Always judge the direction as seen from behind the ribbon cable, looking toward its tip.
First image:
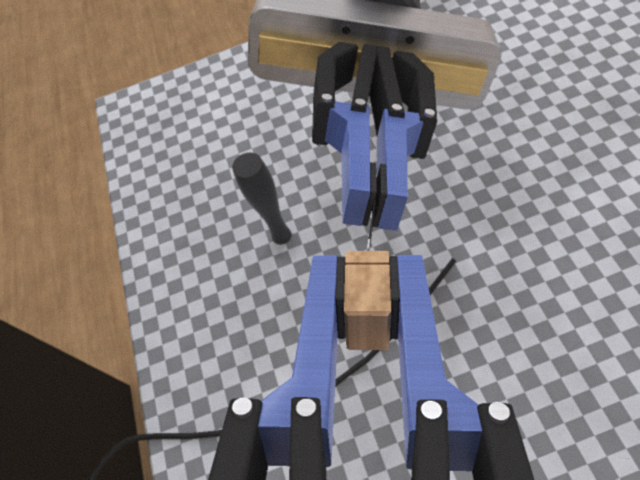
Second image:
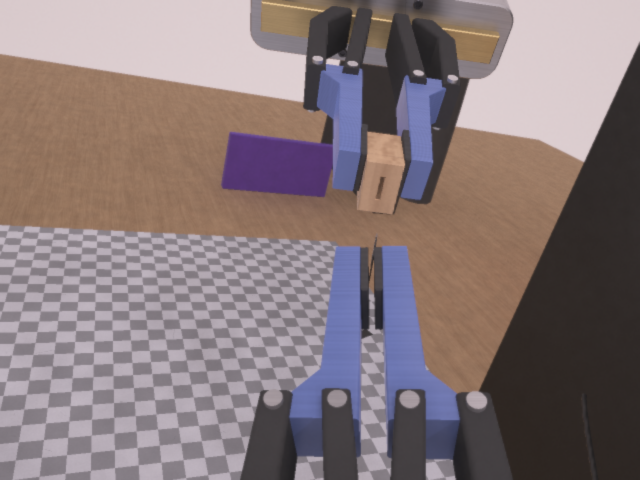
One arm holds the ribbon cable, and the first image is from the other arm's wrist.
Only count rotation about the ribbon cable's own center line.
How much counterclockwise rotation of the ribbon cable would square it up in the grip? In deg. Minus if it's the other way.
11
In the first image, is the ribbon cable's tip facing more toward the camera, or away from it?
Toward
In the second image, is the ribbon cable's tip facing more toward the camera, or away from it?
Away
